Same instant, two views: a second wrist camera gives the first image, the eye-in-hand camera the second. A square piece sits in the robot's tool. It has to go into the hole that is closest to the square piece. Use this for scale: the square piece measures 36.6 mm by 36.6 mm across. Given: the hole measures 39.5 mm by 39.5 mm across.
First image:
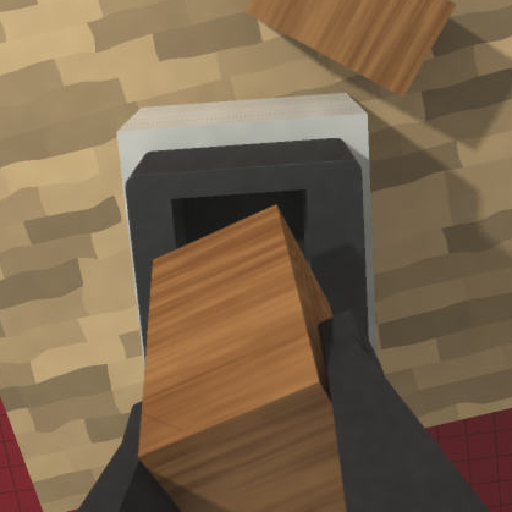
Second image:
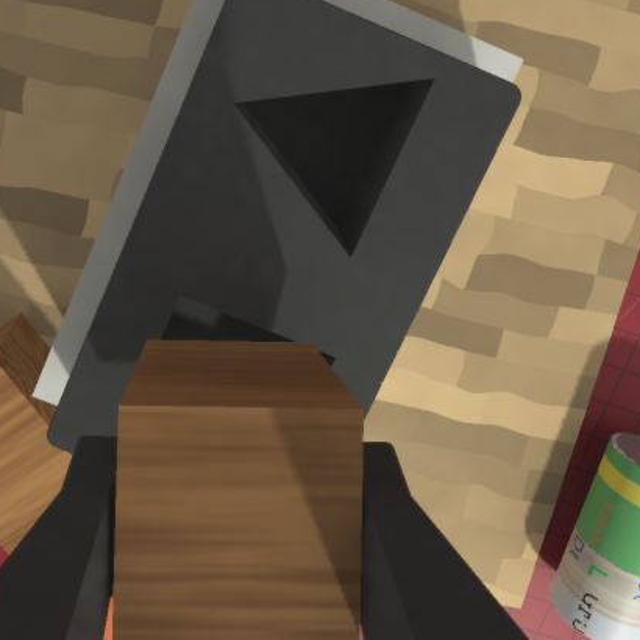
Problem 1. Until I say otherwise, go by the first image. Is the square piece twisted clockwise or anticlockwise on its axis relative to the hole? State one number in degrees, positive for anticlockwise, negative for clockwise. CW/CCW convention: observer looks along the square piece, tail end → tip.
21
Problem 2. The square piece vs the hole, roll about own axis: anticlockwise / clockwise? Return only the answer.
Anticlockwise
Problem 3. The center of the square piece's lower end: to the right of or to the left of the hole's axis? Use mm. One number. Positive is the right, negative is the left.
0.1
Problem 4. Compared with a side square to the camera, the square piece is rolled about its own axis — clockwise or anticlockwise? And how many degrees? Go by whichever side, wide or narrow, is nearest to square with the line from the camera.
Anticlockwise, 19°
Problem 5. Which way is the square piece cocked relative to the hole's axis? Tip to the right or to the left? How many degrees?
Left, 5°
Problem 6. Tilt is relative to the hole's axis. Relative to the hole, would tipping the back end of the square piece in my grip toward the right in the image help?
No
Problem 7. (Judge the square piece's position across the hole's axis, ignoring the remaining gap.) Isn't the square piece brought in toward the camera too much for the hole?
No
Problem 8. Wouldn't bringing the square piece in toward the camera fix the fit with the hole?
Yes
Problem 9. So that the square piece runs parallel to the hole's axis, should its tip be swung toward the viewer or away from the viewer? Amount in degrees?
Away, 13°
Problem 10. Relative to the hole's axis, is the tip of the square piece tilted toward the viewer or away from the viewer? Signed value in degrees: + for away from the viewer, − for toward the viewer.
-13
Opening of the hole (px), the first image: (243, 258)
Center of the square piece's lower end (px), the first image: (243, 282)
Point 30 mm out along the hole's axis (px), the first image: (242, 301)
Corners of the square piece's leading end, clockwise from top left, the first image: (152, 259), (276, 204), (328, 303), (213, 352)
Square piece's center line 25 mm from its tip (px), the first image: (251, 344)
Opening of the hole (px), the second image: (225, 399)
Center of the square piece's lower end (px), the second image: (227, 424)
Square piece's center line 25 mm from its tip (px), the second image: (231, 457)
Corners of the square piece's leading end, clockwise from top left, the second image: (146, 339), (311, 342), (308, 509), (142, 507)
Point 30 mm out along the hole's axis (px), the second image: (225, 466)
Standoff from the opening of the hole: 14.6 mm
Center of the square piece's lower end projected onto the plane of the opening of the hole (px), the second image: (227, 394)
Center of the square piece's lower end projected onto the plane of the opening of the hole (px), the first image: (244, 262)
